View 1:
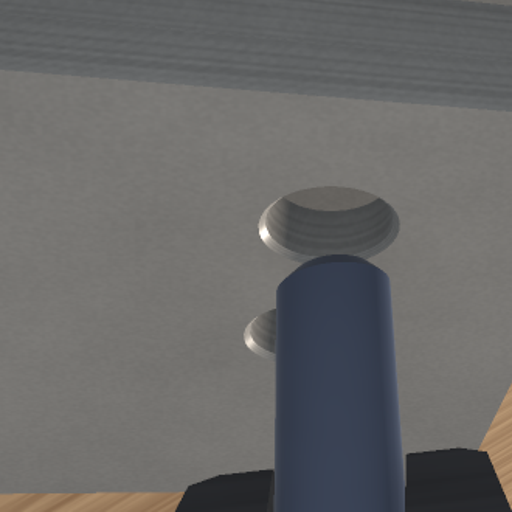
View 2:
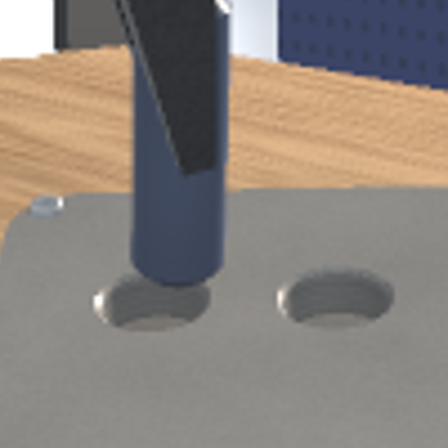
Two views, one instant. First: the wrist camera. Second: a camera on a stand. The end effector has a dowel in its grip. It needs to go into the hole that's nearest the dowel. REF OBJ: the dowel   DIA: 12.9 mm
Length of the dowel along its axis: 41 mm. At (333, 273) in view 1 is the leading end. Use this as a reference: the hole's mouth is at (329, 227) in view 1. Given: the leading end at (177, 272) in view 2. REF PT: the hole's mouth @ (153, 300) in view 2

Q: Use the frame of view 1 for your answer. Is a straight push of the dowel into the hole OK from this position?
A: Not yet. Tilt the dowel's tail end 4 deg left and 5 deg to the near side, pivoting on its leading end. Move the dowel 3.6 mm to the near side. Then push it straight in.
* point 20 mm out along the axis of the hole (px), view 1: (321, 398)
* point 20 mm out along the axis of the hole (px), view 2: (143, 173)
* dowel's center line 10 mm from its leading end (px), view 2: (178, 206)
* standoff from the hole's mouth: 3.7 mm
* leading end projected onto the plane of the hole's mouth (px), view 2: (178, 296)
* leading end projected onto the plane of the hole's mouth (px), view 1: (334, 244)

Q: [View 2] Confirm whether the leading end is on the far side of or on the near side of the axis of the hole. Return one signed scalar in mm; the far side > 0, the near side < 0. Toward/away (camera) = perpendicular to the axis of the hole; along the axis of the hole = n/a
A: 0.6

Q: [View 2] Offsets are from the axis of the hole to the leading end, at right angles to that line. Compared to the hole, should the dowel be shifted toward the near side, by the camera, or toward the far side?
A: Toward the near side, 0.6 mm.
